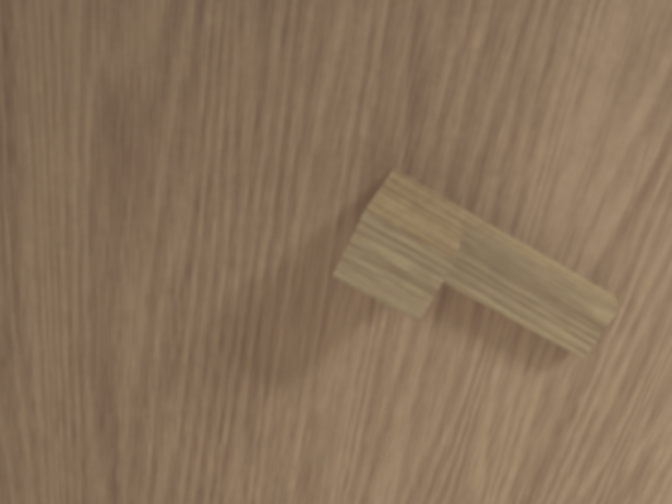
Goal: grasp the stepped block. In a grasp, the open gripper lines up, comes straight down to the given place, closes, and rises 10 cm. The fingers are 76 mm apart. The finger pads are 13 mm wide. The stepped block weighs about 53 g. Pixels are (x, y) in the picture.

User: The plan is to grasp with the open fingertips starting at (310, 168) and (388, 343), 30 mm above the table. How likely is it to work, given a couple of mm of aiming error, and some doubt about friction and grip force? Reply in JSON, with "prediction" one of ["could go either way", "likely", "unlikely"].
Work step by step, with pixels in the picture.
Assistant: Way in: clear.
The fingers overlap it by 29 mm from their tips.
They meet a corner or a slope.
That's too steep for friction to hold.
Answer: {"prediction": "unlikely"}
